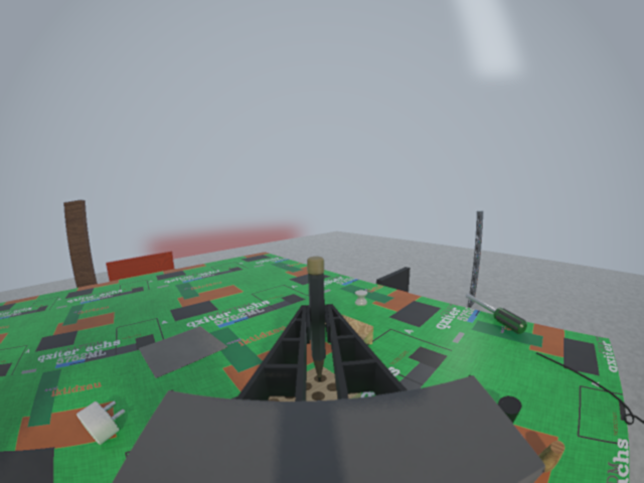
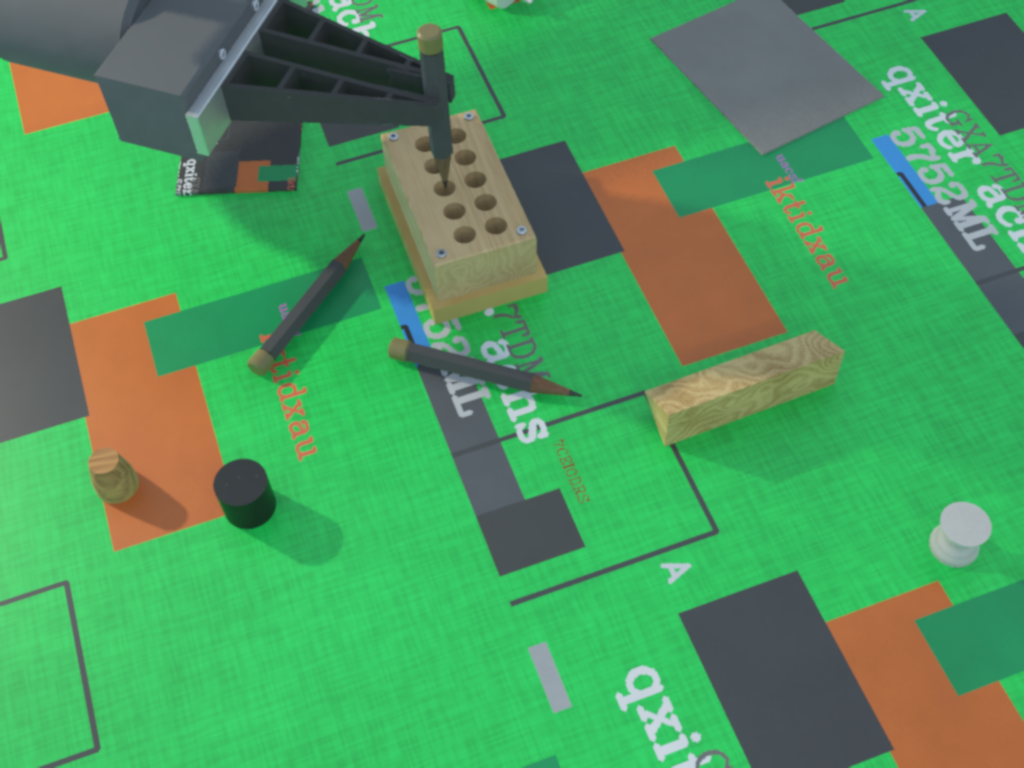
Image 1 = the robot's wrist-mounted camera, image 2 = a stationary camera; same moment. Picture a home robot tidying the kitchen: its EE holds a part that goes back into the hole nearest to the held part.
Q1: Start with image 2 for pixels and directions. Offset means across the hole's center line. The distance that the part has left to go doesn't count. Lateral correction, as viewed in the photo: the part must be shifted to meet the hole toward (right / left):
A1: Right
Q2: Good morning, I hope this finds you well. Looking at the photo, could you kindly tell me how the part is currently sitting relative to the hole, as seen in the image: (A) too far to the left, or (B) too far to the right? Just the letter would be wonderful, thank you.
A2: A
